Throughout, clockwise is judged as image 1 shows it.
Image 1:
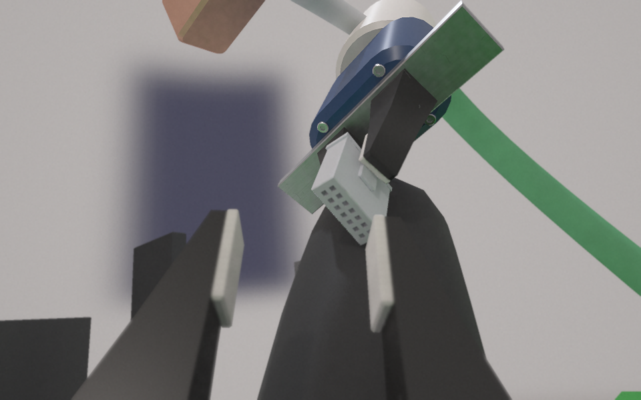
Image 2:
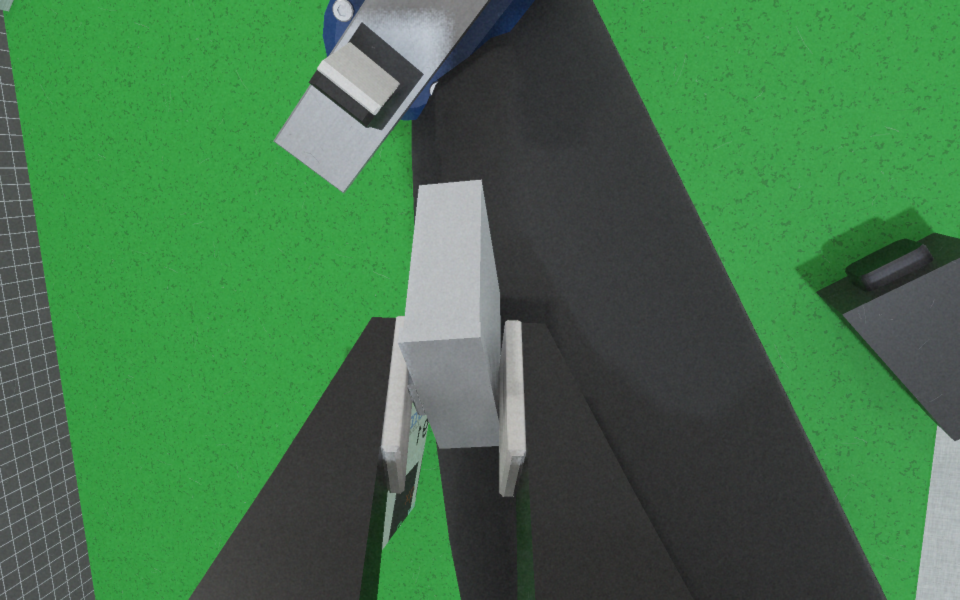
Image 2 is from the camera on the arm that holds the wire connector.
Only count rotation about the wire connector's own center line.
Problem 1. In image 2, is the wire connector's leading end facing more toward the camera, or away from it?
Away
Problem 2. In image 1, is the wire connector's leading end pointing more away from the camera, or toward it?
Toward
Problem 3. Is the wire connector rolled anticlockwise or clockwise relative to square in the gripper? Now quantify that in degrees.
Clockwise, 10°
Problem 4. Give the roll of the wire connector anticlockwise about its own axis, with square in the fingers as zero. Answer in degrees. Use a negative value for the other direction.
-10
